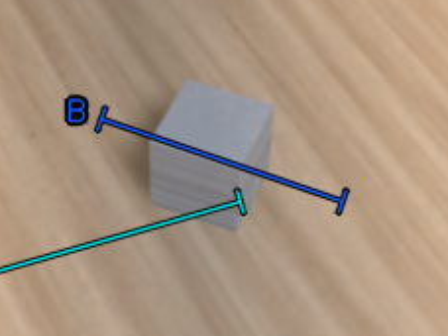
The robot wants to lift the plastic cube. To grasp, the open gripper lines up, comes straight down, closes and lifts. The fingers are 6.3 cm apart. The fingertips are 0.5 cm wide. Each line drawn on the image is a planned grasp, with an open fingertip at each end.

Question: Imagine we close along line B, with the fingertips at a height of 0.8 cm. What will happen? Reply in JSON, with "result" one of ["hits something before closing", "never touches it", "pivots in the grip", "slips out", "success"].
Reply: {"result": "success"}
